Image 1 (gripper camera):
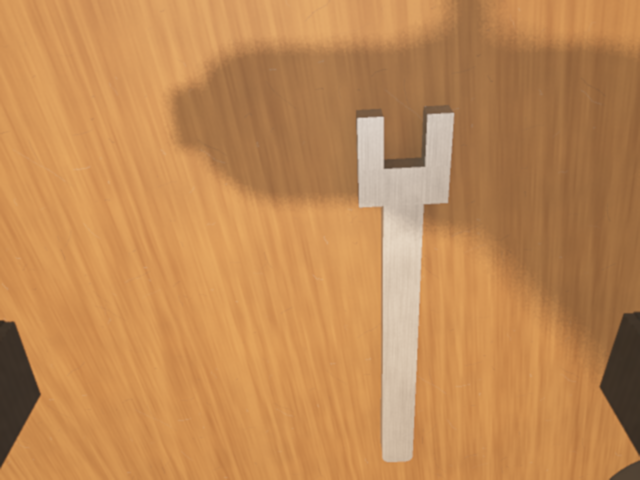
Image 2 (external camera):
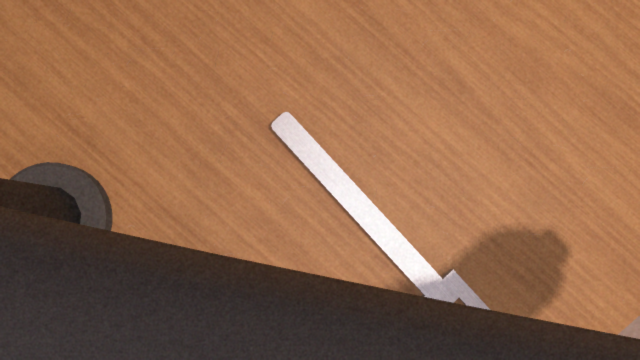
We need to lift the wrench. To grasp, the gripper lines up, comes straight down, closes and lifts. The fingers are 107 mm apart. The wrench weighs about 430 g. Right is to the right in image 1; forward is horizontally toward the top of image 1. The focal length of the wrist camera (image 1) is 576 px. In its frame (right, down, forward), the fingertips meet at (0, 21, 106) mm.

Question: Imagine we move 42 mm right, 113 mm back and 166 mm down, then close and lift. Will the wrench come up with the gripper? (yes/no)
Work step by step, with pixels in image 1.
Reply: Open fingertips: (295, 302) and (495, 300)
Their height above the table: 6 mm
Way in: clear.
The fingers overlap it by 5 mm from their tips.
Width at the pads: 19 mm
Once gripped, the pads press on it head-on.
Weight: about 430 g
Center of mass: (399, 299), 1 mm horizontally from the middle of where it's gripped
The pads can hold that.
Answer: yes
